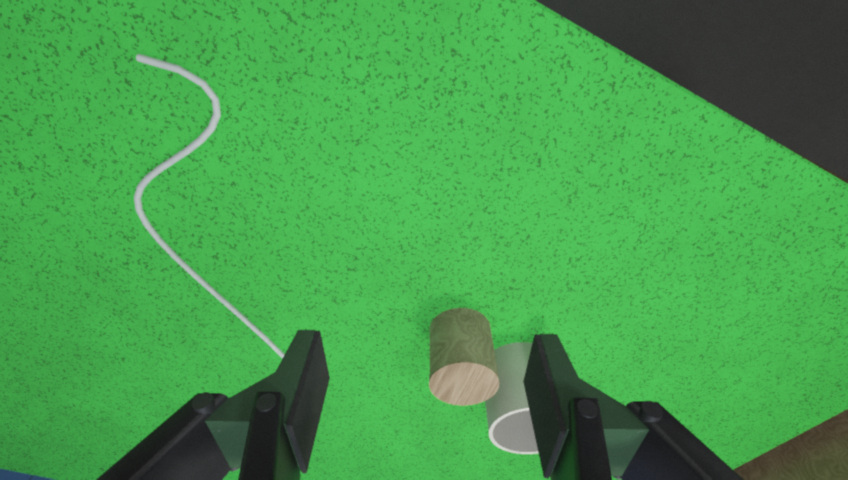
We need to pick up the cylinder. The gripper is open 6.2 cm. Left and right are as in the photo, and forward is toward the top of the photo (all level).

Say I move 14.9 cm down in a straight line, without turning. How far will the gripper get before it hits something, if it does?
All the way
